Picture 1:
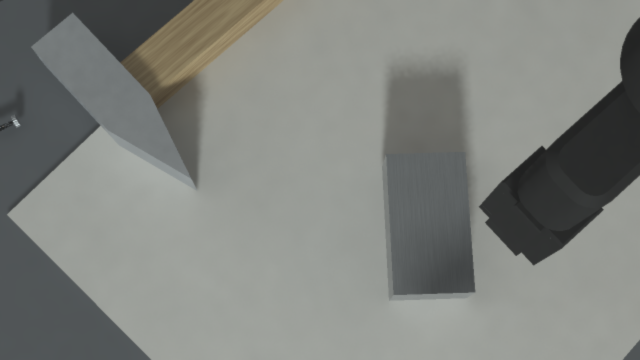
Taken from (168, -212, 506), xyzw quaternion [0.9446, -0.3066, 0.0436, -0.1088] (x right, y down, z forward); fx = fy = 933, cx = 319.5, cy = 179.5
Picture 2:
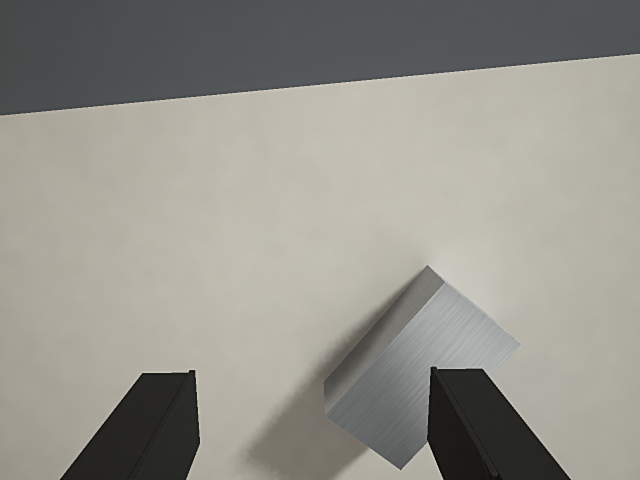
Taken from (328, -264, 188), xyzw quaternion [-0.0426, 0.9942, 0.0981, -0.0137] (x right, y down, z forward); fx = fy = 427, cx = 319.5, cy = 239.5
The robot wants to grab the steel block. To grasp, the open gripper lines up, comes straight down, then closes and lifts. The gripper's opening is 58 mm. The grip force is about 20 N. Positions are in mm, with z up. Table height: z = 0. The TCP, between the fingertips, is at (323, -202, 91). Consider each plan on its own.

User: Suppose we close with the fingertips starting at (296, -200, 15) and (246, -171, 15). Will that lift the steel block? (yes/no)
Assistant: yes

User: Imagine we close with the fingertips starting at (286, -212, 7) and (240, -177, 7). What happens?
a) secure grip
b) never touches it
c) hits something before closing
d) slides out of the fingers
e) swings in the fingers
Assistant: a

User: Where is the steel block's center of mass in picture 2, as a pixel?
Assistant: (414, 364)

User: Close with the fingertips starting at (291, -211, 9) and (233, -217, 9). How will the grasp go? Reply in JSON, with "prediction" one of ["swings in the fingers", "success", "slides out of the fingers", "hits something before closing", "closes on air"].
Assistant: {"prediction": "slides out of the fingers"}

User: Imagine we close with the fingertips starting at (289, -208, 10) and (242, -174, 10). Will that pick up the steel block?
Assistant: Yes

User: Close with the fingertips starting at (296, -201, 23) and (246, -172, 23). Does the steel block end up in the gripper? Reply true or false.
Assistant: true

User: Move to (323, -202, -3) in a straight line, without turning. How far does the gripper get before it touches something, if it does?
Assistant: About 64 mm

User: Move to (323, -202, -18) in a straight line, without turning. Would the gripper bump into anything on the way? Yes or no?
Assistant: Yes
